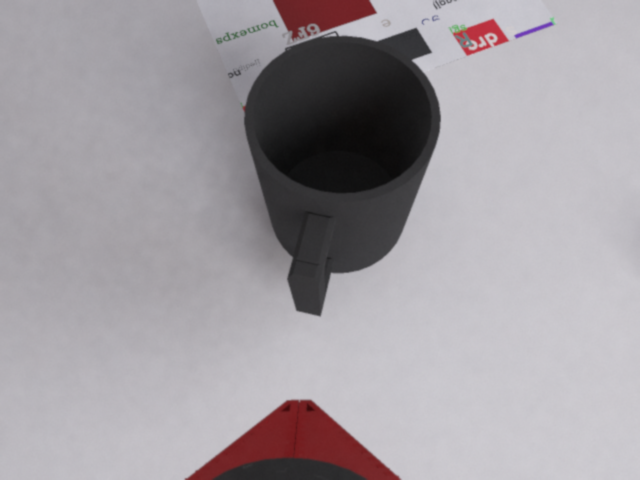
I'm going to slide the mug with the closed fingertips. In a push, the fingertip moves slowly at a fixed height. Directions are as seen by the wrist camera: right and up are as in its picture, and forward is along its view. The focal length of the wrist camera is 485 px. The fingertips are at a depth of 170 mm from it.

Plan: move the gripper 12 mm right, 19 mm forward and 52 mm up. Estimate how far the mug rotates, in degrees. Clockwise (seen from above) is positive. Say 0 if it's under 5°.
0

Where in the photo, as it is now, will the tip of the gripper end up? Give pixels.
[332, 264]

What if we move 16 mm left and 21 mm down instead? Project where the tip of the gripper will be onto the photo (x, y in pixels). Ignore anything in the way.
[254, 474]

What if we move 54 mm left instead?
[145, 415]
